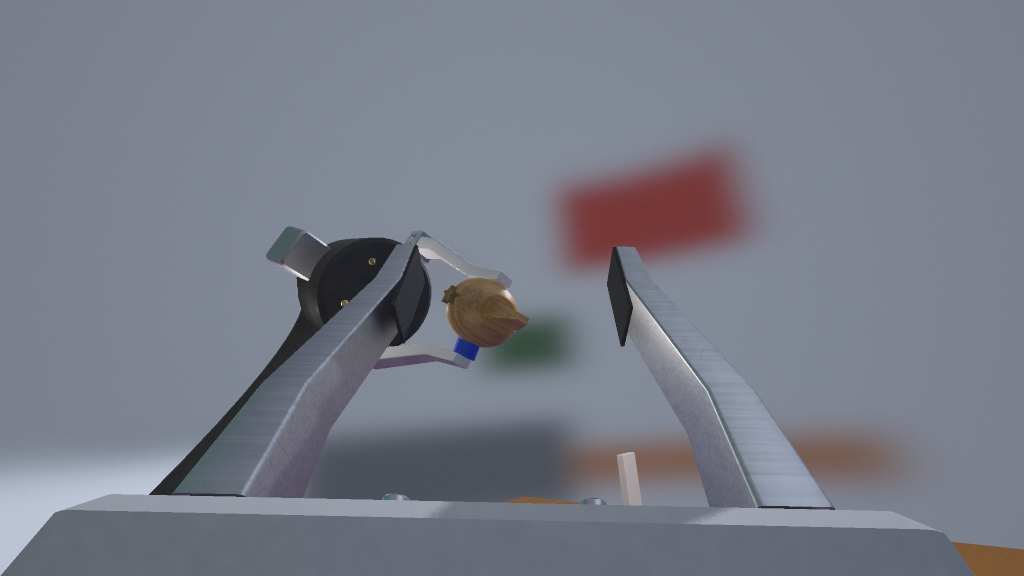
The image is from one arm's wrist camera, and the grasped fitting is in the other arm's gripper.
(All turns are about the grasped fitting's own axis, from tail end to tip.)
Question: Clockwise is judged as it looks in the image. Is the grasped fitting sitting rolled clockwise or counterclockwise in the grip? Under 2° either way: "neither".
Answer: Counterclockwise
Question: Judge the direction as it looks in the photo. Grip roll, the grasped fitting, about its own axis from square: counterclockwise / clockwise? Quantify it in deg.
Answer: Counterclockwise, 6.3°
